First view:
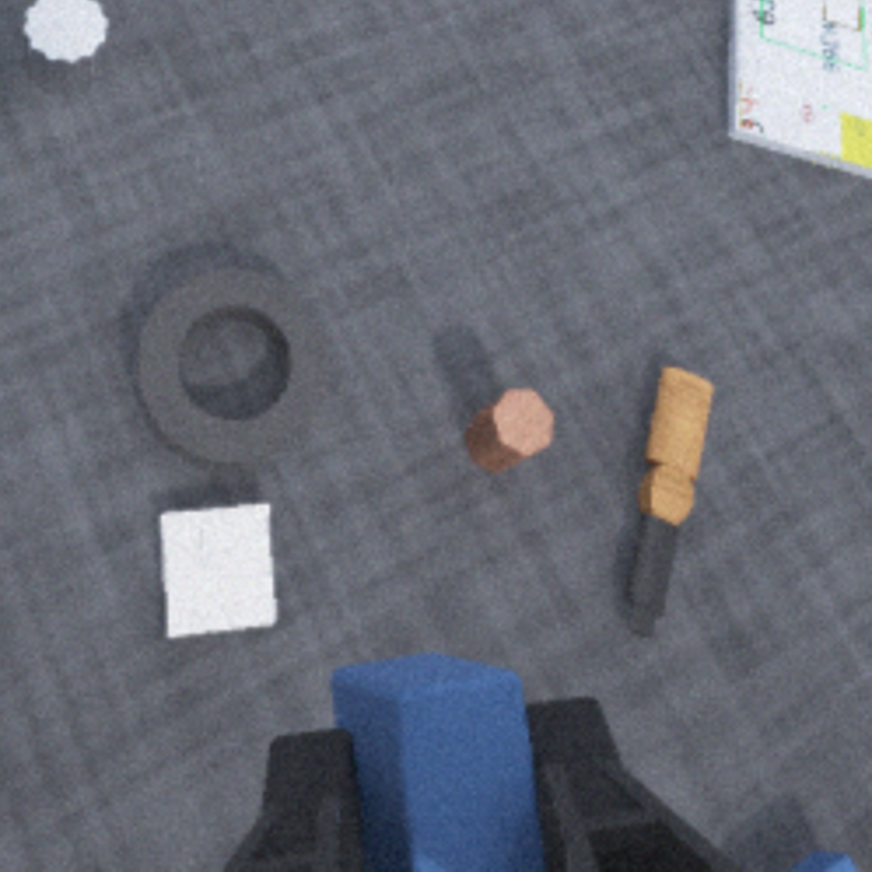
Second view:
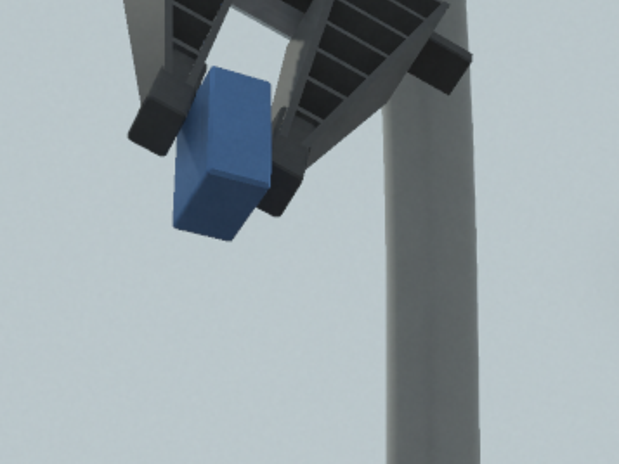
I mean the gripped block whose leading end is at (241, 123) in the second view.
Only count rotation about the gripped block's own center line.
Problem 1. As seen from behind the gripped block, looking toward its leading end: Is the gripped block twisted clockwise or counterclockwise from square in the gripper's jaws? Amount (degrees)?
Clockwise, 17°
